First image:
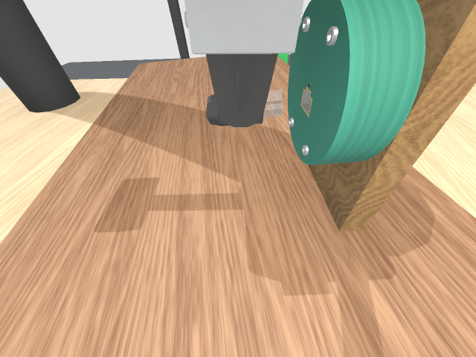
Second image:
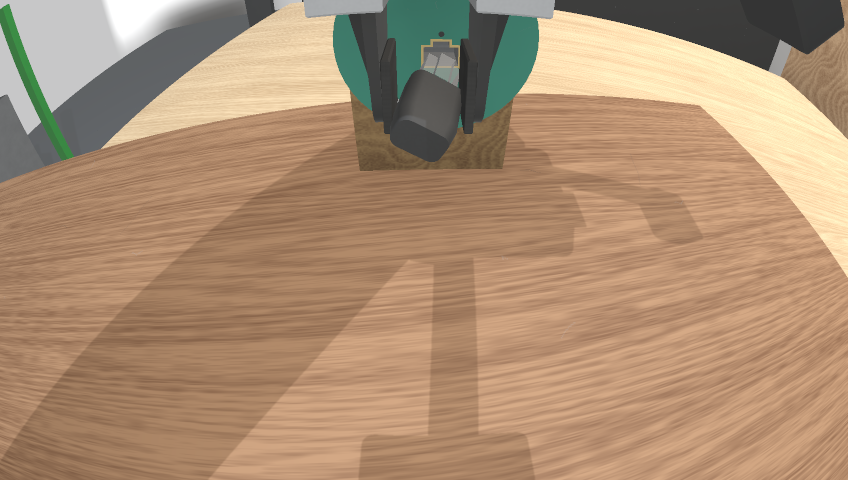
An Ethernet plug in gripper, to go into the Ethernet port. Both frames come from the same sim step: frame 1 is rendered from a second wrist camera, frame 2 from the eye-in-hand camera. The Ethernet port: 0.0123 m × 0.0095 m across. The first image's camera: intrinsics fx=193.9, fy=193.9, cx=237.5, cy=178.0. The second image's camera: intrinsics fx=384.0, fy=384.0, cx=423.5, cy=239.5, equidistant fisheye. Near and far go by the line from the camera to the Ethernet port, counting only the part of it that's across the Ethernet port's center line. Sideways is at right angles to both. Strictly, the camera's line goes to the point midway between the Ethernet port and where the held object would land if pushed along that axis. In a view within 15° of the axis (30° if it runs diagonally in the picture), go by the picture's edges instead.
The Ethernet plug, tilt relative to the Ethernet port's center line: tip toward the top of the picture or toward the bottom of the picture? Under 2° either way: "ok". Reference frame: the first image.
ok
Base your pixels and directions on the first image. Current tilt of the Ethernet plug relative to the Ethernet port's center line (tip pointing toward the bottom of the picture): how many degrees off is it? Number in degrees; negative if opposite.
-1
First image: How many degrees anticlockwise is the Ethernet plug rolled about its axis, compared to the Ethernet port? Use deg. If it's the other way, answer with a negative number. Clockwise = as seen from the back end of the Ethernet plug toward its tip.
-27
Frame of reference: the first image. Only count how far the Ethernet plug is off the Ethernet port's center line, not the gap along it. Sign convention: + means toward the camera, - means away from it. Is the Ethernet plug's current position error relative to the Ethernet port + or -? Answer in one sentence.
The error is -.
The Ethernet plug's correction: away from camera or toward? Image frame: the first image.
Toward the camera.
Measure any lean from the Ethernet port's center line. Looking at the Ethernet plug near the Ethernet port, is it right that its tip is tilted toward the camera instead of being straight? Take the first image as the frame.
Yes
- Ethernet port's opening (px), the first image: x=306, y=102
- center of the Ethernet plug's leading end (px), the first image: x=282, y=103
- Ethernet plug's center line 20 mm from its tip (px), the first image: x=243, y=107
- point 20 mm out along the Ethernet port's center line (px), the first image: x=266, y=105
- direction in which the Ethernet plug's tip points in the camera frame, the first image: [0.97, -0.02, -0.22]
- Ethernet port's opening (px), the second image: x=440, y=56
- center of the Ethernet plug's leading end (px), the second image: x=440, y=68
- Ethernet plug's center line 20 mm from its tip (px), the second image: x=430, y=100
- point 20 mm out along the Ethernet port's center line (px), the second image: x=445, y=78
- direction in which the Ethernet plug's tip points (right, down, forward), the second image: [0.17, -0.80, 0.57]
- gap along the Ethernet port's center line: 12.0 mm
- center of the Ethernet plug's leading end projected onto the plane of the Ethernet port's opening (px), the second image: x=438, y=56
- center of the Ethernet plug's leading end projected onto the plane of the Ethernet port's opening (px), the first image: x=305, y=101
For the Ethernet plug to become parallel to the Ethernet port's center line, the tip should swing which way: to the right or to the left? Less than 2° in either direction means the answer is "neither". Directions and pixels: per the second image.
left
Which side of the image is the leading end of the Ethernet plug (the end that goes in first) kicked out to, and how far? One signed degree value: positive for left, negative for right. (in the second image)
-12°
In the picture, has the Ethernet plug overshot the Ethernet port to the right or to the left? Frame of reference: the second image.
It has overshot to the left.
